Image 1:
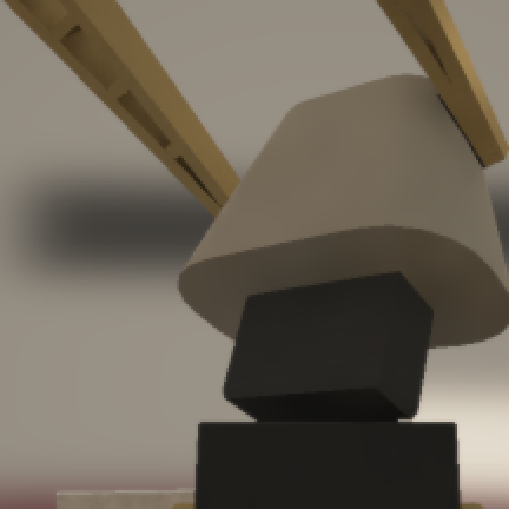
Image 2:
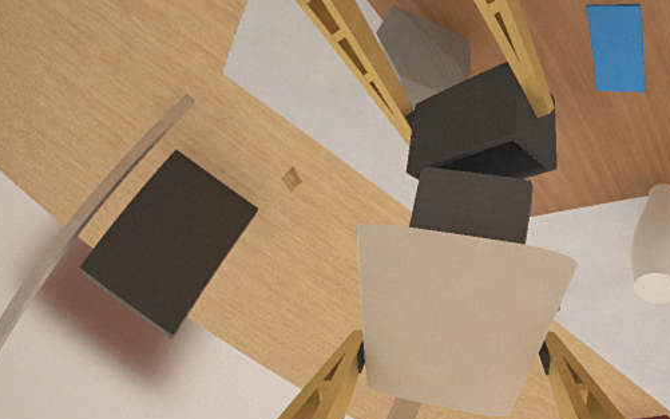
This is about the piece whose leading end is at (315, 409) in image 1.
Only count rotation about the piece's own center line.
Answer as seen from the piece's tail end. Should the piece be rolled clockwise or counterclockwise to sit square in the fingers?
Clockwise
